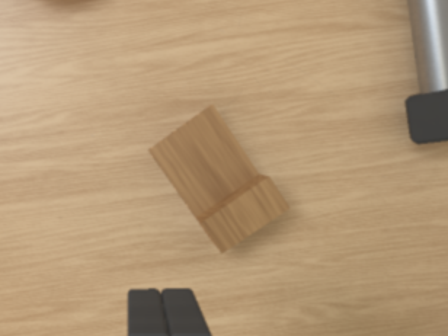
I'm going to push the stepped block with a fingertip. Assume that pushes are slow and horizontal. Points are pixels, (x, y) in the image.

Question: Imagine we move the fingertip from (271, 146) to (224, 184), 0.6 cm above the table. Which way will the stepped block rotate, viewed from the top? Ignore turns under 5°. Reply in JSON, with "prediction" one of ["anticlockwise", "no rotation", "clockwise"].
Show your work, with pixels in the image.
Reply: In the image, it goes mostly left.
The center of mass is at (221, 188).
The push's line passes through the center of mass.
Pushing left, through the center of mass, slides it with almost no turn.
Answer: {"prediction": "no rotation"}
